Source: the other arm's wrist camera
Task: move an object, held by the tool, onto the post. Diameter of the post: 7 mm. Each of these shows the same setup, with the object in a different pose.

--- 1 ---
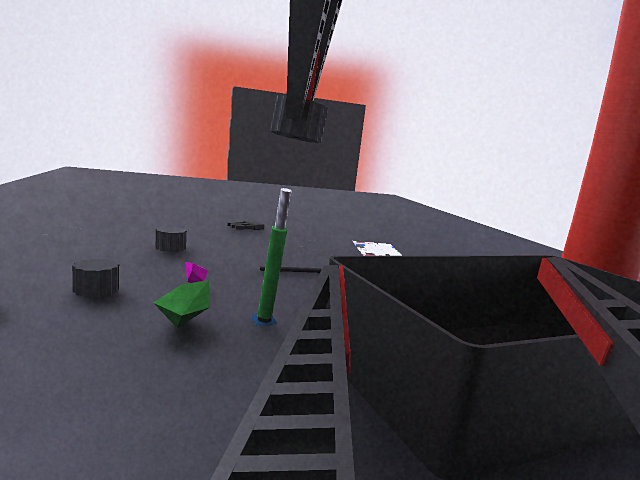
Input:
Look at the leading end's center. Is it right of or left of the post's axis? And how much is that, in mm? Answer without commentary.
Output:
Right, 0.1 mm
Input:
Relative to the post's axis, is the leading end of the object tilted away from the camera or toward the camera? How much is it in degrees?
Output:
Toward, 14°
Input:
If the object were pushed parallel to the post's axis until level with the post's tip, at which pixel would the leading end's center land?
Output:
(286, 190)
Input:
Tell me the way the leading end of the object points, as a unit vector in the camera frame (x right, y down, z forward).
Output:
[-0.21, 0.97, 0.13]

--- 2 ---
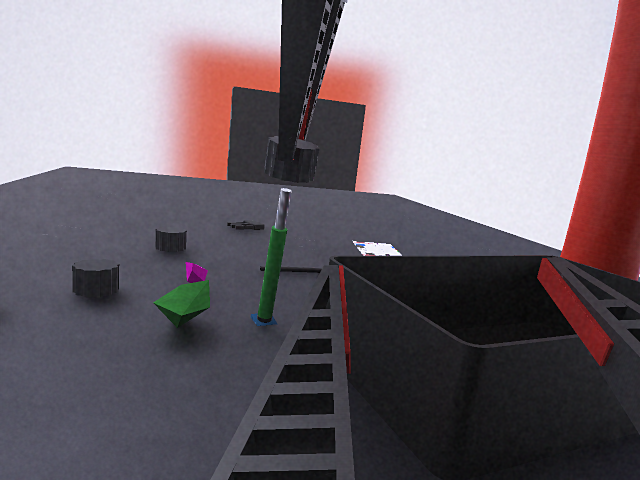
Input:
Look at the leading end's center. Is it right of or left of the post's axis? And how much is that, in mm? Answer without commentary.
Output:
0.0 mm
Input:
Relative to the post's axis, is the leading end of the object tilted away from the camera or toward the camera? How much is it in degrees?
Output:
0°
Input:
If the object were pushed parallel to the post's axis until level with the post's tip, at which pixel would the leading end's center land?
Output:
(286, 190)
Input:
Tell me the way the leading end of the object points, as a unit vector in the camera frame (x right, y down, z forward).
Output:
[-0.19, 0.91, 0.38]

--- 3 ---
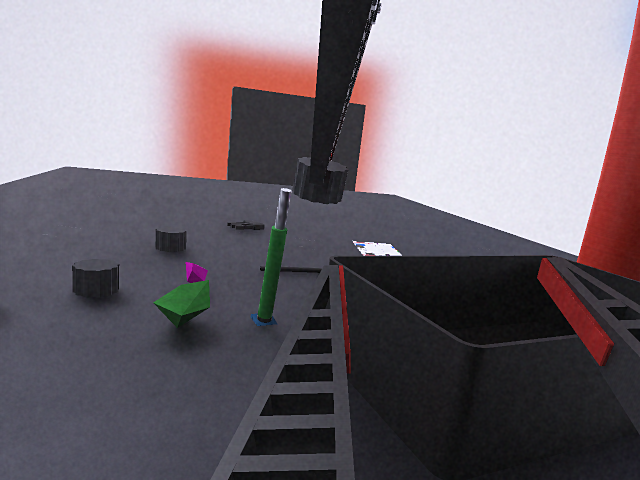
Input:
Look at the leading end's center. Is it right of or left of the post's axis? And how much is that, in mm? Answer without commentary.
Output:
Right, 19.7 mm
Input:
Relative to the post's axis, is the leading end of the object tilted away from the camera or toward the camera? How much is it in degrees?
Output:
0°
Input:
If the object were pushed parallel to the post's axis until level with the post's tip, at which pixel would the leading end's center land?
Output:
(316, 196)
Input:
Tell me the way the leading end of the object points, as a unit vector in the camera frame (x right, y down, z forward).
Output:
[-0.19, 0.91, 0.38]
